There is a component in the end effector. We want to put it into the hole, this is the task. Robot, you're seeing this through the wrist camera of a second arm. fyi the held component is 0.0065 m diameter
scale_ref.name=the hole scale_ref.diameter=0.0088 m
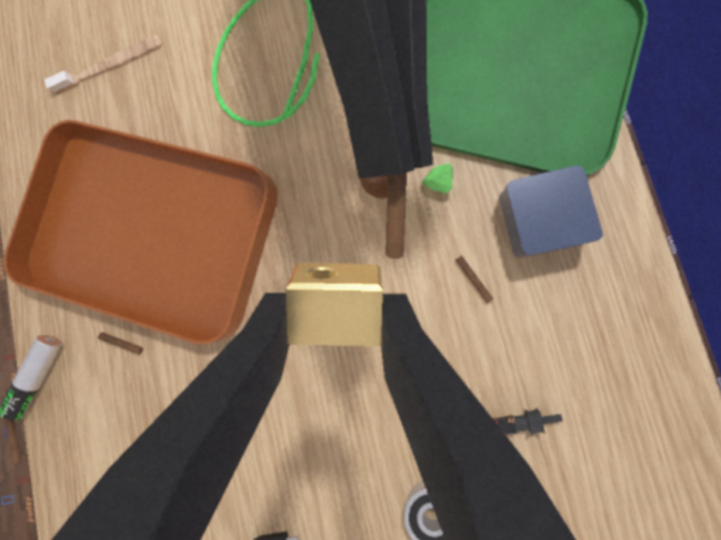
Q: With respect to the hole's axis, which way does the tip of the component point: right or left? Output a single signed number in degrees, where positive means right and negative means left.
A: 0.0
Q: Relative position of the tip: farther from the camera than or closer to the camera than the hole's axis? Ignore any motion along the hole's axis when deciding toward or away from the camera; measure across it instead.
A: farther
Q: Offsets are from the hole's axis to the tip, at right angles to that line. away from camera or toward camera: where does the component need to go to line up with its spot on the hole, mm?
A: toward camera, 16.5 mm
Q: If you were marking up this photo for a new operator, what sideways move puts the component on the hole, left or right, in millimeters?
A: Left, 24.0 mm
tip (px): (394, 255)
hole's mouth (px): (322, 272)
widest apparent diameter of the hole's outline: 28 px
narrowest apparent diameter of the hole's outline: 10 px
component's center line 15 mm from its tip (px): (396, 214)
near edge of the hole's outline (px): (320, 278)
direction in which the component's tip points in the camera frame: [-0.02, 0.96, 0.26]
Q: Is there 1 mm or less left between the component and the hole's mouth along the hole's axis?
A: yes
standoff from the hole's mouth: 0.2 mm
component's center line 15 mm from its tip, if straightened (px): (396, 214)
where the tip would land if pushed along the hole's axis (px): (394, 256)
